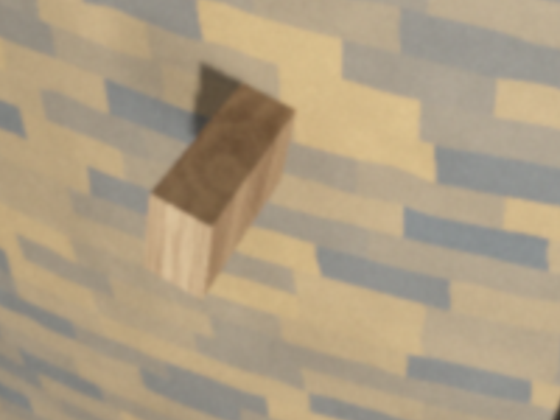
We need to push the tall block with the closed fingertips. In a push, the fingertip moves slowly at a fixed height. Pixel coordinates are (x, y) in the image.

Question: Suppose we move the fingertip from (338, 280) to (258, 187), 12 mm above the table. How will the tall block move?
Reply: It slides, and turns clockwise by about 20° (seen from above).
